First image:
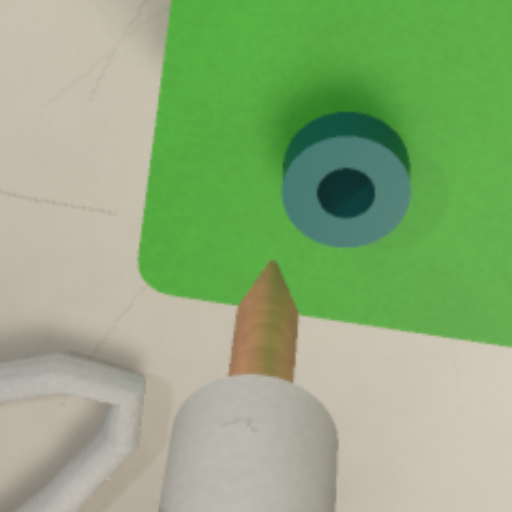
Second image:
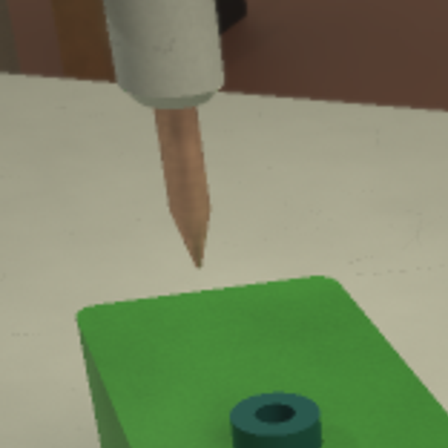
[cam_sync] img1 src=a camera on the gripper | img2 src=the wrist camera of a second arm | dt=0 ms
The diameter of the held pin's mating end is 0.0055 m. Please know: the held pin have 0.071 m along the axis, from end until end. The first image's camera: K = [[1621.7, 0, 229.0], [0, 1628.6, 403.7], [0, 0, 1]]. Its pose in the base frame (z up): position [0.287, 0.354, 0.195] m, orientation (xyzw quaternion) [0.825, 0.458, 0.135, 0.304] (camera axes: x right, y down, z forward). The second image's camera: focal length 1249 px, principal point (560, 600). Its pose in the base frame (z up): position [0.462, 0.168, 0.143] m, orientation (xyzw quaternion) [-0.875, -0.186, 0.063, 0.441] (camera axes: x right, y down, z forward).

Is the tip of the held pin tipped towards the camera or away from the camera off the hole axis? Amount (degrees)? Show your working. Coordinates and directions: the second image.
If it were straight, the held pin would be seen about 68° from end-on
It's seen about 67° from end-on
Its tail end leans 68 - 67 = 1° towards the camera, so its tip points away from the camera
=> 1° away
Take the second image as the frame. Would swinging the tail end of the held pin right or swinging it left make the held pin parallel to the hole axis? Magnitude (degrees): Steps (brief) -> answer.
Tip at (198, 267)
30 mm back along its center line: (165, 40)
If it were straight, that would be at (170, 39)
The difference has a component of 5.0 px left
At about 8.23 px/mm, that's 5.0 / 8.23 = 0.6 mm
Its tail end leans asin(0.6 / 30) = 1° that way, so its tip points right
=> 1° right
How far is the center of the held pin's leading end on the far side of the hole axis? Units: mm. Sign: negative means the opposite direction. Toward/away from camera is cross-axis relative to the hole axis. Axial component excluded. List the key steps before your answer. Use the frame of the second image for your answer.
The second image: tip at (198, 267), hole at (275, 413)
The first image: tip at (273, 263), hole at (346, 193)
Let g be the gap along the axis, d the offset away from the second image's camera, and s the offset to the right in the second image
s ≈ -8.5 mm
In the second image it looks 20.9 mm out along the axis: 0.88 g + 0.48 d + 0.01 s = 20.9
In the first image it looks 6.3 mm out along the axis: 0.52 g - 0.79 d + 0.33 s = 6.3
Solving: g = 22.2 mm, d = 3.1 mm
=> +3.1
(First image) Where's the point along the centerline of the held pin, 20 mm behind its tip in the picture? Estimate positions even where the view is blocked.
(258, 401)
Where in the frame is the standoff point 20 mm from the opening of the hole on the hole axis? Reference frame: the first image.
(346, 304)
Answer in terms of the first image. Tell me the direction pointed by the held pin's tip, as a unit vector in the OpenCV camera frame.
[0.08, -0.63, 0.78]
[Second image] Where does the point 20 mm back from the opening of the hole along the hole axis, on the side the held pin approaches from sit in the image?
(263, 288)
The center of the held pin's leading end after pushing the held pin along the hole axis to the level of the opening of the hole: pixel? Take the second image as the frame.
(216, 407)
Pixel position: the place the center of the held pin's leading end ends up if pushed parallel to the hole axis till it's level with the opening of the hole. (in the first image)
(280, 141)
